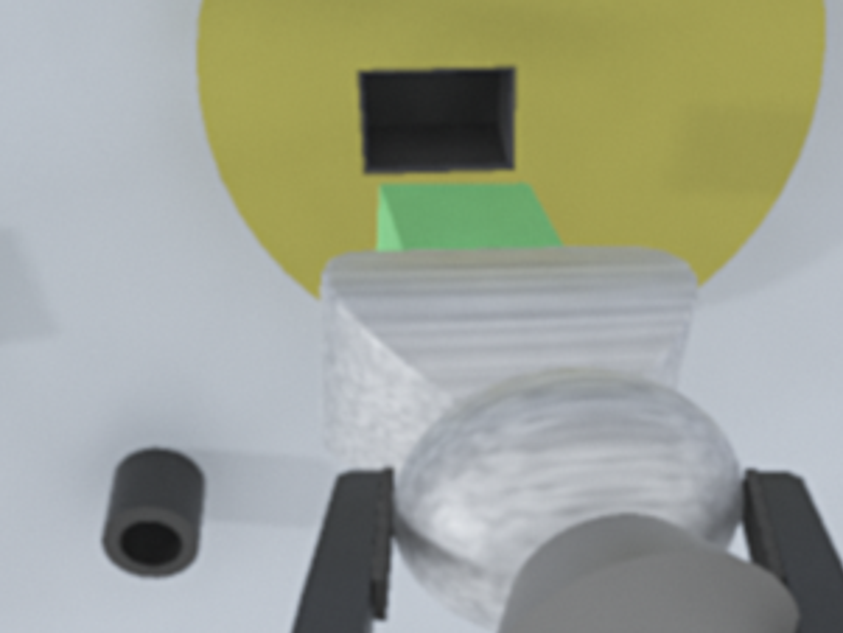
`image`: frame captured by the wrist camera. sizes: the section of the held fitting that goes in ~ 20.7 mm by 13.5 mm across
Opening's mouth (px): (438, 122)
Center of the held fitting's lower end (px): (450, 226)
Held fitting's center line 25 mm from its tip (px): (490, 321)
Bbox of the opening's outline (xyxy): [362, 71, 511, 170]
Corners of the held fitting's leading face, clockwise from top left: (382, 183), (523, 182), (514, 266), (378, 269)
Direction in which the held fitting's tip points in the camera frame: [-0.24, -0.65, 0.73]
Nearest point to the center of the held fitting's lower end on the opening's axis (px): (452, 202)
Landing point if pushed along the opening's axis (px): (437, 144)

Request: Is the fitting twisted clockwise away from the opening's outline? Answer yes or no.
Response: Yes

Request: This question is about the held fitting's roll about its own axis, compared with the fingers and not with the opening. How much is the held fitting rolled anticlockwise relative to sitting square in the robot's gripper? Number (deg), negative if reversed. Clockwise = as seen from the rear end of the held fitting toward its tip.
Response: -5

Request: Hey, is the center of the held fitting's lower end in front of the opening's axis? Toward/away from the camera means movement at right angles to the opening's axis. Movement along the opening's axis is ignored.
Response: No

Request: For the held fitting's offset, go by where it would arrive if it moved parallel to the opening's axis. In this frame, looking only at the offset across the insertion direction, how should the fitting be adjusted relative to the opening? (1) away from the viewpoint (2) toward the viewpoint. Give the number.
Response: 2

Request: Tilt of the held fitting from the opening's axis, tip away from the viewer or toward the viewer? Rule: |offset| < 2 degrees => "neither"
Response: neither

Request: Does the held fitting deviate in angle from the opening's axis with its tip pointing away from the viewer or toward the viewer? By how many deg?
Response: Toward, 1 degree

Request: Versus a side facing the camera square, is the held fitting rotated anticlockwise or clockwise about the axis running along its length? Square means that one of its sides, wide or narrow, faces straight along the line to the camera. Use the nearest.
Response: Clockwise

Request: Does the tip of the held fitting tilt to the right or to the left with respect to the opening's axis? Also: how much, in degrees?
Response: Left, 7 degrees

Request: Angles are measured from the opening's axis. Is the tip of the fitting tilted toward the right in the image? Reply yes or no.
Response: no
